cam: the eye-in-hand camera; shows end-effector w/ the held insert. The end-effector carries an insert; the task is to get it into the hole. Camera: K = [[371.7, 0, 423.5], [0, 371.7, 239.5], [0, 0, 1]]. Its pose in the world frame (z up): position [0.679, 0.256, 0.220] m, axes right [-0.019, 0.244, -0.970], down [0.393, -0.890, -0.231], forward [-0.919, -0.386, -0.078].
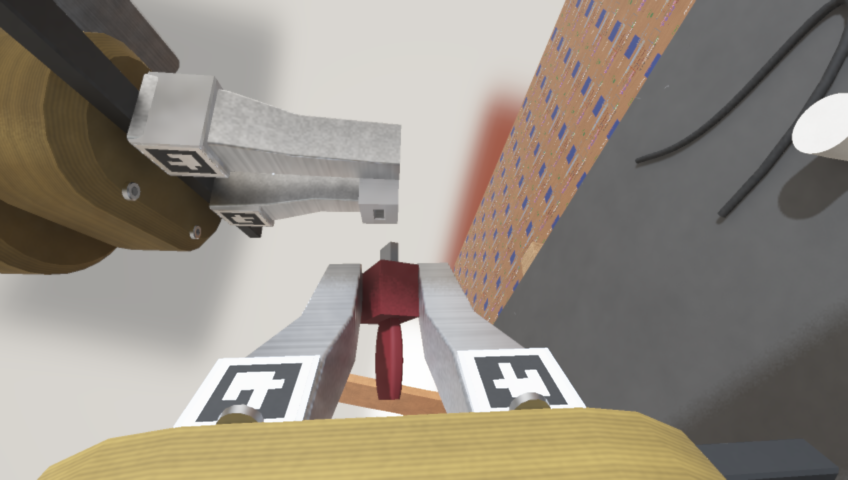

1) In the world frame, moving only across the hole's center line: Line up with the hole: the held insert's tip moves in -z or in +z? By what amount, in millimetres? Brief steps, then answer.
Move right ≈ -3.2 mm, along [-0.11, 0.19, -0.98]
Move away from the camera ≈ 0.2 mm, along [-0.75, -0.66, -0.04]
z: -3.2 × -0.98 + 0.2 × -0.04 = 3.1 mm
Answer: +z, 3.1 mm

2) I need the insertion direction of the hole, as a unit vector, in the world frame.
[-0.65, 0.73, 0.21]

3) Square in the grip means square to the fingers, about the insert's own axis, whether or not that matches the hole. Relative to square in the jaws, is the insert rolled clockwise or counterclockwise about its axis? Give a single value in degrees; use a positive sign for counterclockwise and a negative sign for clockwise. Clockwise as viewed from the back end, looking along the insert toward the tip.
-24

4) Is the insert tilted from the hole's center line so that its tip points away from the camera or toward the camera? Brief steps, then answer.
If it were straight, the insert would be seen about 74° from end-on
It's seen about 69° from end-on
Its back end leans 74 - 69 = 5° toward the camera, so its tip points away from the camera
Answer: away

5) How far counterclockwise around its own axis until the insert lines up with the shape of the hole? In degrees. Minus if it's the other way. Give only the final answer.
24

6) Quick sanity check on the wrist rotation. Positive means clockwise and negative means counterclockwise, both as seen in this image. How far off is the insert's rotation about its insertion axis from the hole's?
24°
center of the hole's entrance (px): (379, 214)
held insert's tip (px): (388, 246)
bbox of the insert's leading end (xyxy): [380, 241, 398, 250]
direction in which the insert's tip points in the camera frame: [-0.03, -0.93, 0.37]
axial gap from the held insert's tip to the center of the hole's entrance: 10.6 mm
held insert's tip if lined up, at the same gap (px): (378, 246)
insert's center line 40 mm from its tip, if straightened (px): (387, 381)
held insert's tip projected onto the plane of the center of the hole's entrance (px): (389, 214)
